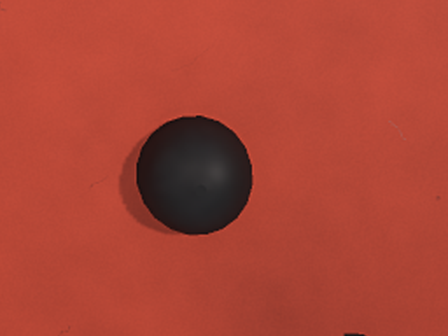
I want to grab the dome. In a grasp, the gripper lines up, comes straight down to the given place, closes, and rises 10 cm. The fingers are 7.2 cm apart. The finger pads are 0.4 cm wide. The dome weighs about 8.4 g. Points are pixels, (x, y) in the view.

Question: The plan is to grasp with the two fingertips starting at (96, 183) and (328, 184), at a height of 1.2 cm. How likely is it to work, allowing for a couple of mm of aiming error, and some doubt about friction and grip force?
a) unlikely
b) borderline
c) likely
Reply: b
